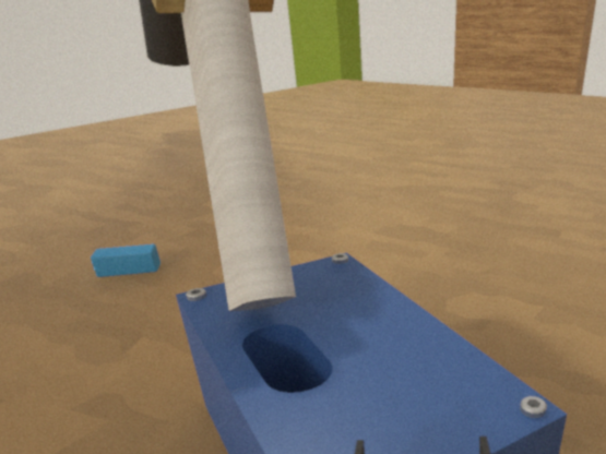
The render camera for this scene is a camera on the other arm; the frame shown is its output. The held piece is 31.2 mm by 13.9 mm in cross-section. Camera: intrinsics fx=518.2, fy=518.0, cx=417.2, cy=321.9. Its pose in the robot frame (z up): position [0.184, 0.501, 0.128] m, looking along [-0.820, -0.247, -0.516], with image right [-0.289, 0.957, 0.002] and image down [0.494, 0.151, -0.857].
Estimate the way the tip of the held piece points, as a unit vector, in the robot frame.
[0.44, 0.30, -0.84]
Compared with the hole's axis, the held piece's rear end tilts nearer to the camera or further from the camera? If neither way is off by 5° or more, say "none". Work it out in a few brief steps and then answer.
If it were straight, the held piece would be seen about 62° from end-on
It's seen about 95° from end-on
Its rear end leans 95 - 62 = 33° further from the camera, so its tip points nearer to the camera
Answer: further
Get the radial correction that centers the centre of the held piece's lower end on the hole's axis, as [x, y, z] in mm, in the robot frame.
[9.3, 11.7, 0.0]
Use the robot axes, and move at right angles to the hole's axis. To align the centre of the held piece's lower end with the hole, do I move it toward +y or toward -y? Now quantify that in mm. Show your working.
Move to the right ≈ 4.3 mm, along [-0.57, 0.82, 0.00]
Move further from the camera ≈ -14.3 mm, along [-0.82, -0.57, 0.00]
y: 4.3 × 0.82 + -14.3 × -0.57 = 11.7 mm
Answer: +y, 11.7 mm
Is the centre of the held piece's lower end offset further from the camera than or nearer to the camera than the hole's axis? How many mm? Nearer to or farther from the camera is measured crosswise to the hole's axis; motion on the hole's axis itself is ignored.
further, 14.3 mm
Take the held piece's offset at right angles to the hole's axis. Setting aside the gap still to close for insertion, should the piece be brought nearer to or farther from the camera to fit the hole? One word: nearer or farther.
nearer
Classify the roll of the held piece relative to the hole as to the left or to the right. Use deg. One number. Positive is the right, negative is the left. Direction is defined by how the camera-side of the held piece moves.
0
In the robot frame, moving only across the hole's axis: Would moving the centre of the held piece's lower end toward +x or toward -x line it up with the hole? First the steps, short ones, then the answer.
Move to the right ≈ 4.3 mm, along [-0.57, 0.82, 0.00]
Move further from the camera ≈ -14.3 mm, along [-0.82, -0.57, 0.00]
x: 4.3 × -0.57 + -14.3 × -0.82 = 9.3 mm
Answer: +x
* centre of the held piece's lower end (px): [261, 304]
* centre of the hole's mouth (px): [285, 355]
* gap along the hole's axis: 8.9 mm
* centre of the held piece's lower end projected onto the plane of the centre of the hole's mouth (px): [265, 331]
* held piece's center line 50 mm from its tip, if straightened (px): [227, 115]
